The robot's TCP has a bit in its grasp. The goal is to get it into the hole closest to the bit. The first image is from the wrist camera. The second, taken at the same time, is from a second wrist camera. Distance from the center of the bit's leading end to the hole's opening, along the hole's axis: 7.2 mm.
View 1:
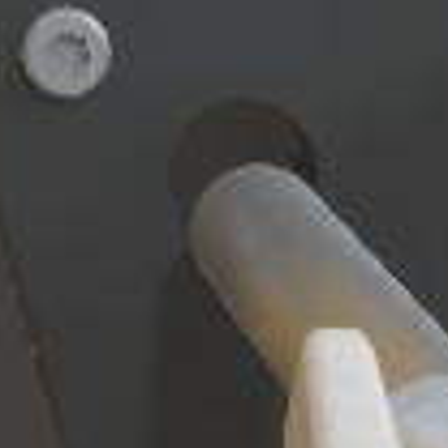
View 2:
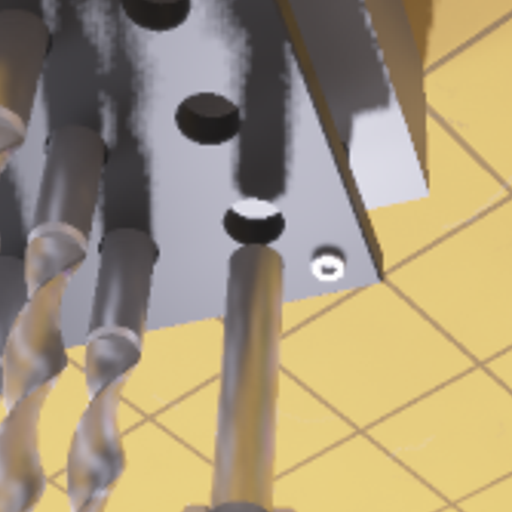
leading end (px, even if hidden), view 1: (256, 230)
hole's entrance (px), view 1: (243, 174)
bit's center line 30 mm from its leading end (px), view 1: (405, 413)
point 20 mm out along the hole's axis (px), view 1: (329, 296)
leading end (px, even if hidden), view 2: (256, 259)
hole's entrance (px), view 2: (253, 223)
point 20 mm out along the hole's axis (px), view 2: (245, 344)
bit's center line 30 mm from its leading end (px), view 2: (243, 467)
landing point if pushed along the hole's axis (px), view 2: (259, 218)
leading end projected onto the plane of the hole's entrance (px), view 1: (228, 189)

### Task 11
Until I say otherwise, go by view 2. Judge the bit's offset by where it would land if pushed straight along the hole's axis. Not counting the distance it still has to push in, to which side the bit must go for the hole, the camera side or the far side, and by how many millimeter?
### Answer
To the far side, 1 mm.

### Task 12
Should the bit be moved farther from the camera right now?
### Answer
Yes

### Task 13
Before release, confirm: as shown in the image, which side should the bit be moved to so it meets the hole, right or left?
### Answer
Left

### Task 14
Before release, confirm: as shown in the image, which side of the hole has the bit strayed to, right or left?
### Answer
Right

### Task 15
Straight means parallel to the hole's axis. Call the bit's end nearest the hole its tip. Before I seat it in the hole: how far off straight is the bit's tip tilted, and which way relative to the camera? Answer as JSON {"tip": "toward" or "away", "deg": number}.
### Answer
{"tip": "toward", "deg": 3}

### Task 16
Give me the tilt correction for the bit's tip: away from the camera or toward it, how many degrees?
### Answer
Away from the camera, 3°
